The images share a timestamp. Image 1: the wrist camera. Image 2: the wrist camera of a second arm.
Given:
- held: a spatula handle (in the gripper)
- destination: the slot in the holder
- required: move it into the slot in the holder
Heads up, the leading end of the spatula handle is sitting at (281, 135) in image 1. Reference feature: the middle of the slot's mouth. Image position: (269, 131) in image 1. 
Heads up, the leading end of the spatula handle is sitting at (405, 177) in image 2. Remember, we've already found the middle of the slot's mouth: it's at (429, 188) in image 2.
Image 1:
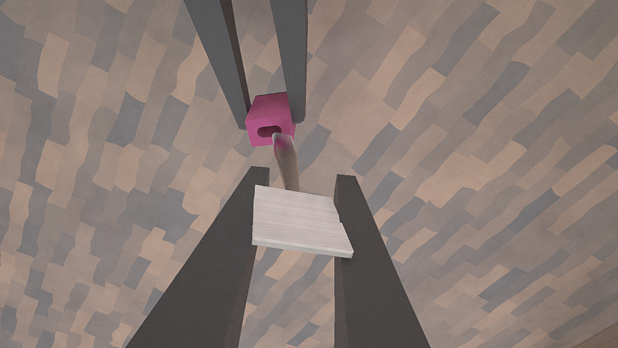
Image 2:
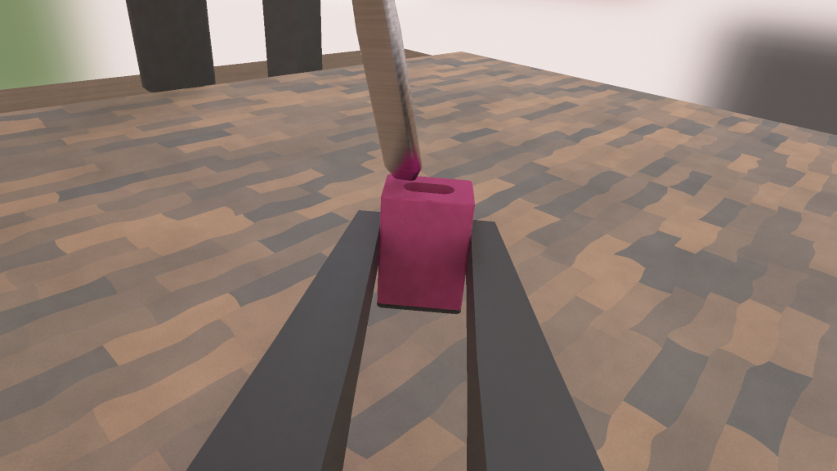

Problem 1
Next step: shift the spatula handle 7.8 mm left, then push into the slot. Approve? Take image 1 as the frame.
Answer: No. Swing the spatula handle's tail end 6 degrees left and 15 degrees away from the camera, pivoting on its leading end. Roll it 23 degrees counterclockwise, as seen from its tail end. Then make that move, and guide it straight in.
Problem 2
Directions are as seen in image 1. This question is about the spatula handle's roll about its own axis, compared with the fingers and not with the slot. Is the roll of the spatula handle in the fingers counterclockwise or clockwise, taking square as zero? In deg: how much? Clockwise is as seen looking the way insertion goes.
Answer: clockwise, 8 degrees
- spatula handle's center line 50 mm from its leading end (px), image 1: (287, 162)
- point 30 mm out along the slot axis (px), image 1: (261, 157)
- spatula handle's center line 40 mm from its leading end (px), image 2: (380, 42)
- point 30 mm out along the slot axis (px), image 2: (437, 83)
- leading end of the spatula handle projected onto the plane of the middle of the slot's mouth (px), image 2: (404, 182)
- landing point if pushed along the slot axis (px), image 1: (282, 134)
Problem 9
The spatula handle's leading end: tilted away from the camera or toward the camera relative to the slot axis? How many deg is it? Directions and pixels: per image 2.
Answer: away, 11 degrees
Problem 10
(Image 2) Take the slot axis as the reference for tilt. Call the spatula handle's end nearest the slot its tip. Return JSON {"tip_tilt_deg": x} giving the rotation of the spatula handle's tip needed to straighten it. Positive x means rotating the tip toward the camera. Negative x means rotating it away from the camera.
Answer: {"tip_tilt_deg": 11}
